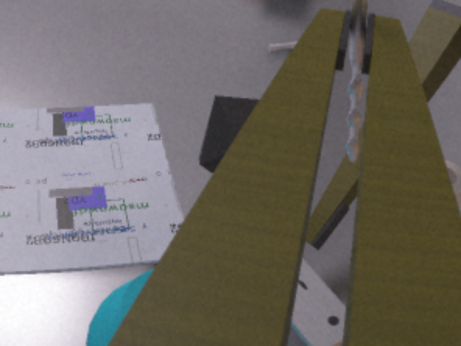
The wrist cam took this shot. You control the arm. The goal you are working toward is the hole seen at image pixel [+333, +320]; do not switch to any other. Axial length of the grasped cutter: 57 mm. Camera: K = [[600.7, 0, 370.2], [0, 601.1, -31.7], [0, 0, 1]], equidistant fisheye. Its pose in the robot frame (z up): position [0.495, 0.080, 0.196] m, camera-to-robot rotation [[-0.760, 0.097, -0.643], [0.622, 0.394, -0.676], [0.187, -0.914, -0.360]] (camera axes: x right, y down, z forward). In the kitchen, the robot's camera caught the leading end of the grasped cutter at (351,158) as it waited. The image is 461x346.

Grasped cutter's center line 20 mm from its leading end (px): (354,97)
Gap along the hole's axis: 66 mm
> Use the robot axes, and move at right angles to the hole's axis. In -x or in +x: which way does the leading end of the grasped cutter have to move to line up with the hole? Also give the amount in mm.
1 mm +x
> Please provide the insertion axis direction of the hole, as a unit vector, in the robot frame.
[0.00, 0.00, -1.00]
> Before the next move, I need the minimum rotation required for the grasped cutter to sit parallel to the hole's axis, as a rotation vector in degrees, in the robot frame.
[-5, -5, 0]
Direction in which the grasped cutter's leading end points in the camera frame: [-0.05, 0.93, 0.35]
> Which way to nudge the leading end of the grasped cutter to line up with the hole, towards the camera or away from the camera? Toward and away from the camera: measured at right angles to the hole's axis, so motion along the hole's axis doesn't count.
Towards
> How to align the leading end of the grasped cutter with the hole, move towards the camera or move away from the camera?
Towards
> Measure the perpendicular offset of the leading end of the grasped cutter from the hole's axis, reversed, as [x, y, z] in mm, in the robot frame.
[1.5, 10.2, 0.0]
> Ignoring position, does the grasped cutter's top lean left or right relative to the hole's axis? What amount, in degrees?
8 degrees left
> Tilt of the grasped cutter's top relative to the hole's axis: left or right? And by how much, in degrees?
8 degrees left
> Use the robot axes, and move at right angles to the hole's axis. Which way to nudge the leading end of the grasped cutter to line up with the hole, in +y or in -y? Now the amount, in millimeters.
10 mm +y
